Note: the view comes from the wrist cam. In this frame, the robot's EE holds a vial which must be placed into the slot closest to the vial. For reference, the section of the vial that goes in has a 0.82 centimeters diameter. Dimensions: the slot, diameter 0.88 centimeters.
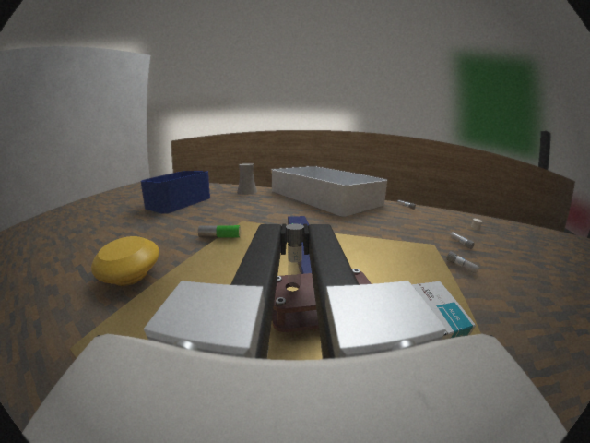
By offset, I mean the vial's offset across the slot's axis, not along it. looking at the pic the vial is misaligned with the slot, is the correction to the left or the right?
to the left
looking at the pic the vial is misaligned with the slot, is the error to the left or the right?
to the right
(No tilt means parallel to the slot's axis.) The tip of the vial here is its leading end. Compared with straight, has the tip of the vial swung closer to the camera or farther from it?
closer
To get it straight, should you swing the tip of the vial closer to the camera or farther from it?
farther
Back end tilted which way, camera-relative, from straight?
Away from the camera.
